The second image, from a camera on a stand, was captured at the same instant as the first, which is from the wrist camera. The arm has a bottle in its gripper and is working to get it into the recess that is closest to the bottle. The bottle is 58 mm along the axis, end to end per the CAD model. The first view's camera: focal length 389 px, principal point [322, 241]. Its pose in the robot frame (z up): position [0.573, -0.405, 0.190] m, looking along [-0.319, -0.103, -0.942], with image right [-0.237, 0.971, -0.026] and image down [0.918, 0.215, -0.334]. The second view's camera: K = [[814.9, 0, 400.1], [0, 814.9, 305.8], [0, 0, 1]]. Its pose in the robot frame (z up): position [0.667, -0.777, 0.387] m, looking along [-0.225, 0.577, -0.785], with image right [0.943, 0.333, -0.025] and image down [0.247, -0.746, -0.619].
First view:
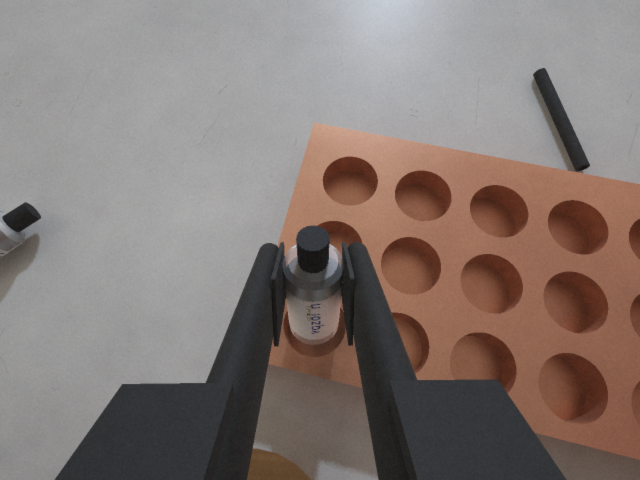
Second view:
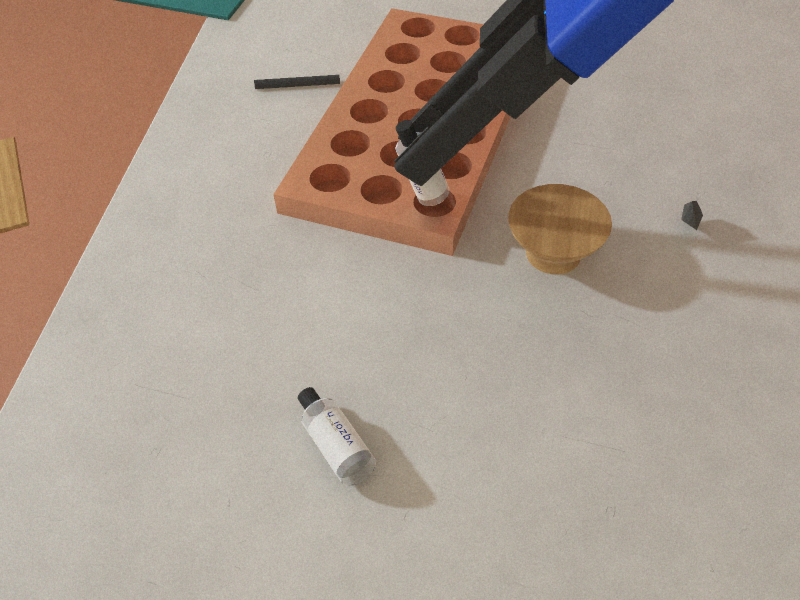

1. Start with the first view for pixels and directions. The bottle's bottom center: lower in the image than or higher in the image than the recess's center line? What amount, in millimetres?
0.2 mm lower
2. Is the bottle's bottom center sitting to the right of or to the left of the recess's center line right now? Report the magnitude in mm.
0.1 mm left
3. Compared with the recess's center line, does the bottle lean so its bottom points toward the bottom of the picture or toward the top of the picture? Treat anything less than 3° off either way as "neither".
down
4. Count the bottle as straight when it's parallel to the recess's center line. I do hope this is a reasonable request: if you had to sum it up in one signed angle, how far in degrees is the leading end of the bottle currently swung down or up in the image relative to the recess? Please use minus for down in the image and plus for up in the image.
-19.3°
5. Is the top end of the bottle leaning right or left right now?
Right
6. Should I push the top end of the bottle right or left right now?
Left
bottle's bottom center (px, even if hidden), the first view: [314, 323]
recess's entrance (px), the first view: [314, 324]
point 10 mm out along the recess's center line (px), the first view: [313, 321]
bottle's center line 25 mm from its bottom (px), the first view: [313, 293]
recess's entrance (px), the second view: [434, 201]
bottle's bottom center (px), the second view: [434, 196]
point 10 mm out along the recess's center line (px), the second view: [434, 190]
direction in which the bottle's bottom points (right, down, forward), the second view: [0.35, 0.63, 0.69]
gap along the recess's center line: 4.5 mm
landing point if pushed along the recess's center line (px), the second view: [434, 201]
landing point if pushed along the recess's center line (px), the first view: [314, 325]
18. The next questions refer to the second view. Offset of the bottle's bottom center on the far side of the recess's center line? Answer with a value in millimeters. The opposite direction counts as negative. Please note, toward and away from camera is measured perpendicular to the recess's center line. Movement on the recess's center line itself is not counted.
-0.1
